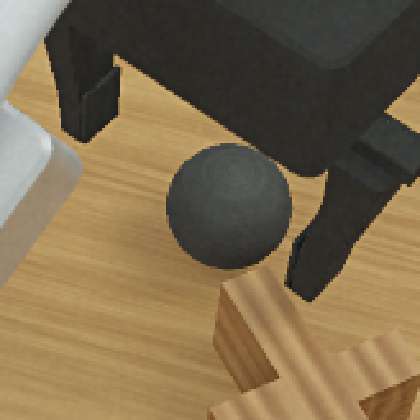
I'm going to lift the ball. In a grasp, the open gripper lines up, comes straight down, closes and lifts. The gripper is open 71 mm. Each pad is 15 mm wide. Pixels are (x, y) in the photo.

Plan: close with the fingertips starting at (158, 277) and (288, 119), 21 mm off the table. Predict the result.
It's held firmly, and lifts cleanly.
